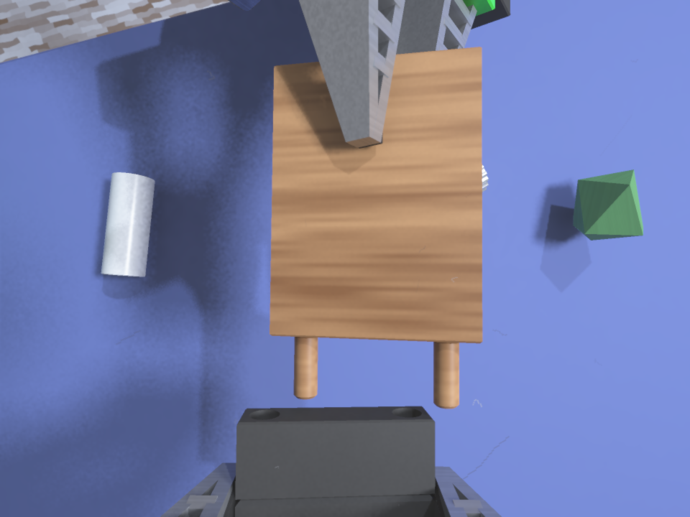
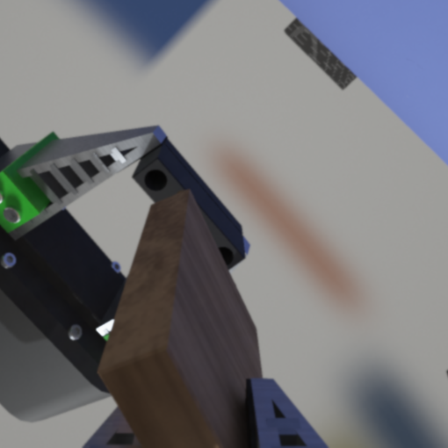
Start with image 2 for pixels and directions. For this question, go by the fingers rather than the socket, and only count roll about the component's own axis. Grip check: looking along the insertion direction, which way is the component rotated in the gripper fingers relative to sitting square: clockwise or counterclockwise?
Counterclockwise
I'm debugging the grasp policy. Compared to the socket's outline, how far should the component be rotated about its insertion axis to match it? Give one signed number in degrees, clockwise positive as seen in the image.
-15°
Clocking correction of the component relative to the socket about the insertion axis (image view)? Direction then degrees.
CCW 15 deg
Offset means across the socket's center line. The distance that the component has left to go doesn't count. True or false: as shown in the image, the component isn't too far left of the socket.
True
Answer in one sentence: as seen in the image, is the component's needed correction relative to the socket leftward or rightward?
Its needed correction is leftward.
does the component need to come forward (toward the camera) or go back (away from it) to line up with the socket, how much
forward, 5.9 mm
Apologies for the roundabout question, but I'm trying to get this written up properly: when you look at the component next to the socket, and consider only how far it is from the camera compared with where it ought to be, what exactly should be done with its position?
Move it closer to the camera
